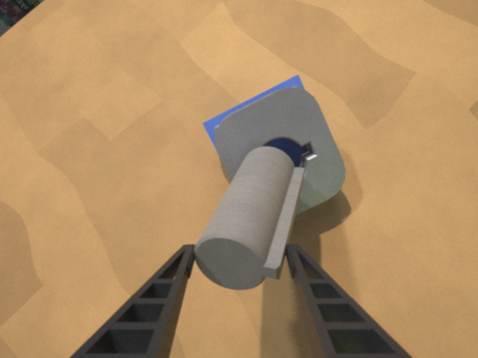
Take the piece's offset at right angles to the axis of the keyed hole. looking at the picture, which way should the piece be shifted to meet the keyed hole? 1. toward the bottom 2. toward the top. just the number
2
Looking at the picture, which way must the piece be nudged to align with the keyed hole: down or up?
Up
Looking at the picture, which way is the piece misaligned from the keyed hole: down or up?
Down
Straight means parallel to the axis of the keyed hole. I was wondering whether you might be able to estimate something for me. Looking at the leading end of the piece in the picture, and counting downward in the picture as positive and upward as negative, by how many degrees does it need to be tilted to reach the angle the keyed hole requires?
+19°
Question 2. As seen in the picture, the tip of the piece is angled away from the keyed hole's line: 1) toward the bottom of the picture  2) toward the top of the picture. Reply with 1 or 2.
2
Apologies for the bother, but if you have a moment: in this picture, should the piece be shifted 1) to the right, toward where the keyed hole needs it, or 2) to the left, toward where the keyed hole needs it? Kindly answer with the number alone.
1
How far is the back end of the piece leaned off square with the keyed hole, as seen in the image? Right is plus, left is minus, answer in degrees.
-18°
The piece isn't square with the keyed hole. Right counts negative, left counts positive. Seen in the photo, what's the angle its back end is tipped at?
18°
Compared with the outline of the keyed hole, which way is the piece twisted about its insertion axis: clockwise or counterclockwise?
It's twisted clockwise.
